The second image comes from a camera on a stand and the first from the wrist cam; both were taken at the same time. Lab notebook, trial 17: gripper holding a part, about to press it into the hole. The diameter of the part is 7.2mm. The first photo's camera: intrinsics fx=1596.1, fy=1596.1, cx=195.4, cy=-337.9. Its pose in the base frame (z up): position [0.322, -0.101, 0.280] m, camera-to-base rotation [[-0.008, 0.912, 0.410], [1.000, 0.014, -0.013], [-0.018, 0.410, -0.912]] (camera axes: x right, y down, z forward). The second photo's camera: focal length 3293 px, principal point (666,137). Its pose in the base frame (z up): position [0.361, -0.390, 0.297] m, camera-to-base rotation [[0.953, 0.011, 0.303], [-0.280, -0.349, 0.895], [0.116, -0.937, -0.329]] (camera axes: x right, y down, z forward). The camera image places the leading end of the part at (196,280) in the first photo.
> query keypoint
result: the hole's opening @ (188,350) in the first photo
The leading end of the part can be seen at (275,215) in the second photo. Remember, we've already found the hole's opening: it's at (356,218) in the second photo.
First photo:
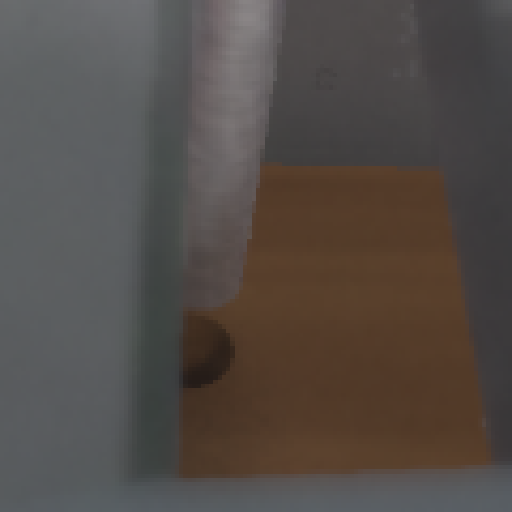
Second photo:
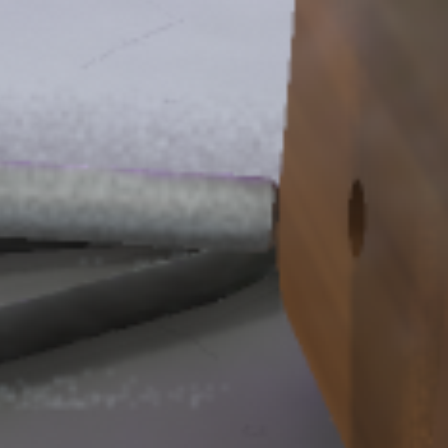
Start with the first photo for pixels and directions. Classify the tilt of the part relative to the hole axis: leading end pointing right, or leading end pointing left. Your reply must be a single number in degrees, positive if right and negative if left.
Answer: -6

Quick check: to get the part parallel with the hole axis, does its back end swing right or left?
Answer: left
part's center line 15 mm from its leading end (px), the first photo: (217,138)
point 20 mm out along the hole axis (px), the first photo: (189,161)
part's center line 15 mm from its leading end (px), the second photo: (116,205)
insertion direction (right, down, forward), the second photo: [0.95, 0.01, 0.30]
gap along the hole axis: 8 mm
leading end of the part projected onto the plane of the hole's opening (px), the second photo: (355,216)
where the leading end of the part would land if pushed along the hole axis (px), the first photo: (196,350)
